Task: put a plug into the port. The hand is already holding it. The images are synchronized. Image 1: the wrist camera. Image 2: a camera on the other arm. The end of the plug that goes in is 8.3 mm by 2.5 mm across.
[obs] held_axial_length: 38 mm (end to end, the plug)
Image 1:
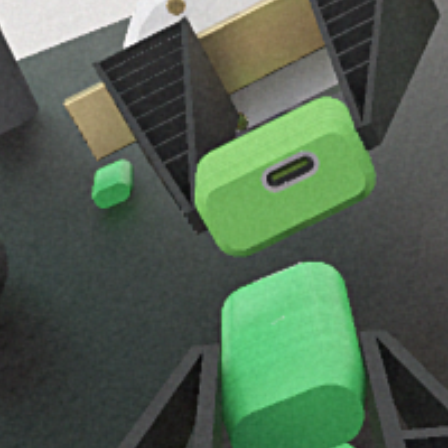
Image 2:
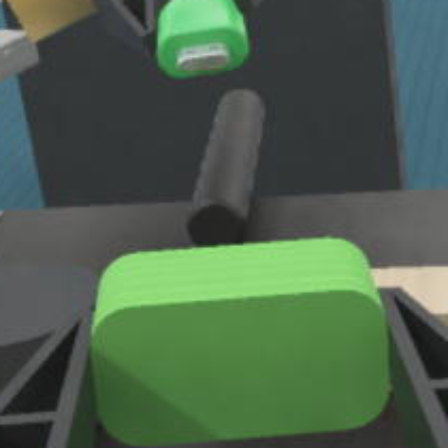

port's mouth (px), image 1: (290, 171)
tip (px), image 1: (281, 280)
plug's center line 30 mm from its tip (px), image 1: (293, 389)
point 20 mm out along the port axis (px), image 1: (295, 209)
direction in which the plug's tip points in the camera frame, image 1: [-0.08, -0.34, 0.94]
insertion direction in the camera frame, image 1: [-0.07, -0.34, 0.94]
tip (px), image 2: (203, 62)
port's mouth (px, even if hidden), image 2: (214, 282)
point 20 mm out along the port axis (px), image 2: (211, 219)
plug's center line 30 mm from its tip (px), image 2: (200, 22)
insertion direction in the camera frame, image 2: [0.06, 0.35, -0.94]
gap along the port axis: 67.9 mm
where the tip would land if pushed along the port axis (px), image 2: (209, 213)
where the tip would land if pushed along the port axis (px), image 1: (267, 129)

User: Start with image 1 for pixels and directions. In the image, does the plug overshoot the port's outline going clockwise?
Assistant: Yes.

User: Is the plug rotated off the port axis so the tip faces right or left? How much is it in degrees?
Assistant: 0°

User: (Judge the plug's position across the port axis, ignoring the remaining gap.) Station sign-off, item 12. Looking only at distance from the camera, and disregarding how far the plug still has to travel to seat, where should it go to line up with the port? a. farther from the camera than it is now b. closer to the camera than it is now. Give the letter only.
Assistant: a

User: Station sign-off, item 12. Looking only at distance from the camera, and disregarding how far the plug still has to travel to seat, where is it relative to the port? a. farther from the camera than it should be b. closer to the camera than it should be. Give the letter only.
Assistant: b

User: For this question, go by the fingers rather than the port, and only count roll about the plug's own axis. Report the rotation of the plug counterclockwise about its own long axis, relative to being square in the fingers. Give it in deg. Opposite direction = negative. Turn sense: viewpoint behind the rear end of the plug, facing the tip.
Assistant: 18

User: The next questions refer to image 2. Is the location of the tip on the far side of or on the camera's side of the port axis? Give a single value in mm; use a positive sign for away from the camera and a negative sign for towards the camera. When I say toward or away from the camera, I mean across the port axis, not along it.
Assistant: -8.5
